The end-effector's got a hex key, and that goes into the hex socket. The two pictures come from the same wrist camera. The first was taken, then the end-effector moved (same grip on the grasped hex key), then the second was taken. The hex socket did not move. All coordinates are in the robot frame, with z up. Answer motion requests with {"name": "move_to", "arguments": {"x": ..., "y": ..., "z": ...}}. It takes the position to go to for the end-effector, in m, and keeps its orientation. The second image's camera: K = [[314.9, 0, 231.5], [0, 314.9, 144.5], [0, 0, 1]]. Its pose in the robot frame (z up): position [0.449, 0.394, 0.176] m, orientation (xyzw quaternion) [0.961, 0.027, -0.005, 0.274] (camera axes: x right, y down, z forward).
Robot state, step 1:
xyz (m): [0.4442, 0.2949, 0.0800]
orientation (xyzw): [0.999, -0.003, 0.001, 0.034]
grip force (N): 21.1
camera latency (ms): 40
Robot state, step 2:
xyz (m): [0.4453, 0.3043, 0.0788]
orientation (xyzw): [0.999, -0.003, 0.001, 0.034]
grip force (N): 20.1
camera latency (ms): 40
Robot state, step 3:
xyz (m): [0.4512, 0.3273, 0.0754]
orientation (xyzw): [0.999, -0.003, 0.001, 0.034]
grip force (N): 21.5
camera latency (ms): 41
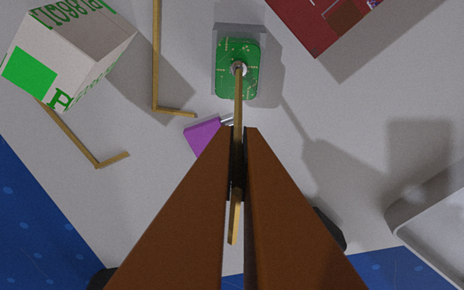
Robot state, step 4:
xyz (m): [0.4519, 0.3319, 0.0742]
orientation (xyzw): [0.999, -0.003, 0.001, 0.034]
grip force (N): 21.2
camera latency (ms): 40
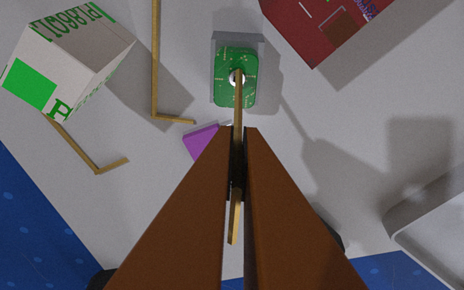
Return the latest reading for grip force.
21.2 N
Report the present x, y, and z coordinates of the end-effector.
[0.4519, 0.3319, 0.0742]
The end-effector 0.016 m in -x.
{"name": "move_to", "arguments": {"x": 0.4359, "y": 0.3319, "z": 0.0742}}
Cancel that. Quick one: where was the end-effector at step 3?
[0.4512, 0.3273, 0.0754]
